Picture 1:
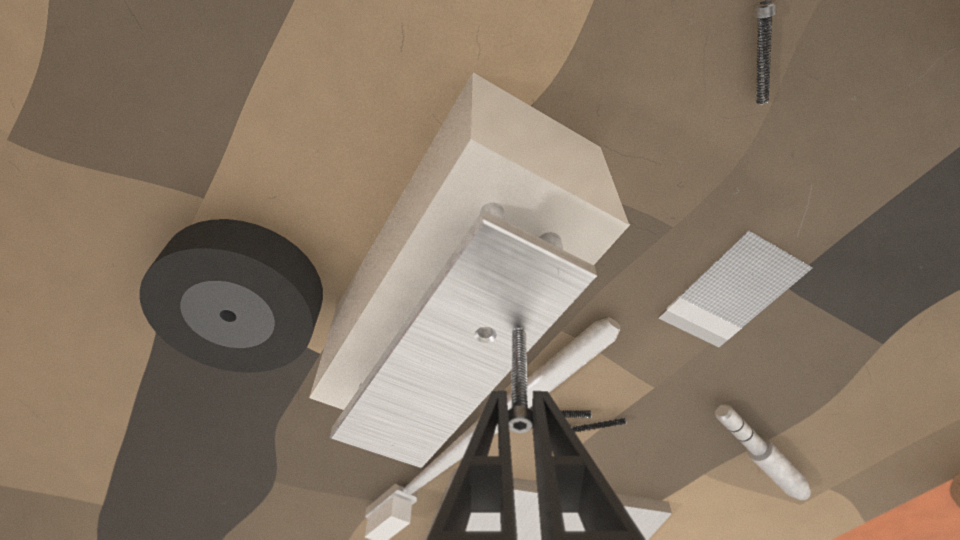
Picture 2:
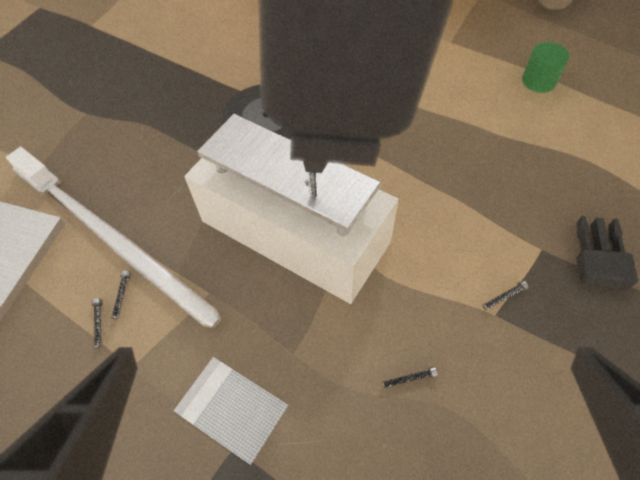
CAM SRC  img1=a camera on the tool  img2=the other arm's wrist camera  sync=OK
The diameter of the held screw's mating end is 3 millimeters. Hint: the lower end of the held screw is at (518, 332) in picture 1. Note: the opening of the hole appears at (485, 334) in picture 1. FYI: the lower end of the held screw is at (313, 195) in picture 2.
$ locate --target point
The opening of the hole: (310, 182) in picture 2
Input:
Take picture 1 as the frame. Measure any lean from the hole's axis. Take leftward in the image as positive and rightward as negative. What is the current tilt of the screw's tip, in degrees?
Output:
-2.6°

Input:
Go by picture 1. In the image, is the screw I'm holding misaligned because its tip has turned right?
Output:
Yes

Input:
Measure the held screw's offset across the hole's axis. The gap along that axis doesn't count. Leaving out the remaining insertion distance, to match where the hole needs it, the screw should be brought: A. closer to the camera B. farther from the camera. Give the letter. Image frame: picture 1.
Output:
B
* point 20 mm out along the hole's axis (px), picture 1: (486, 414)
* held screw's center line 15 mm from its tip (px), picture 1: (519, 389)
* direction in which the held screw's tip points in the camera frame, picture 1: [0.05, -0.61, 0.79]
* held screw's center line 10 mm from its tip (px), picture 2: (312, 178)
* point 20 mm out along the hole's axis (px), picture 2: (308, 148)
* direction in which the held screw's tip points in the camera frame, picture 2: [0.02, 0.55, 0.83]
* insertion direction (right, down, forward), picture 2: [0.02, 0.52, 0.86]
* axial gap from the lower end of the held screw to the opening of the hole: 0.7 mm
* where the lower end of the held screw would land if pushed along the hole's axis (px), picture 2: (313, 196)
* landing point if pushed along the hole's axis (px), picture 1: (518, 329)

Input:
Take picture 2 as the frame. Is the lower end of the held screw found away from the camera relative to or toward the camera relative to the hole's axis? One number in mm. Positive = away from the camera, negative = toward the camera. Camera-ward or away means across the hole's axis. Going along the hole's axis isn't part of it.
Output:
-6.8

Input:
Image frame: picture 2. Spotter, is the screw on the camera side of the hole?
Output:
Yes

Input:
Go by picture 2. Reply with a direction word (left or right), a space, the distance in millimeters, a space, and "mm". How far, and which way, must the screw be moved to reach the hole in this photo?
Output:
left 0.9 mm

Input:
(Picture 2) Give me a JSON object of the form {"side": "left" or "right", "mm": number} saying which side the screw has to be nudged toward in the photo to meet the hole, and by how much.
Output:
{"side": "left", "mm": 0.9}
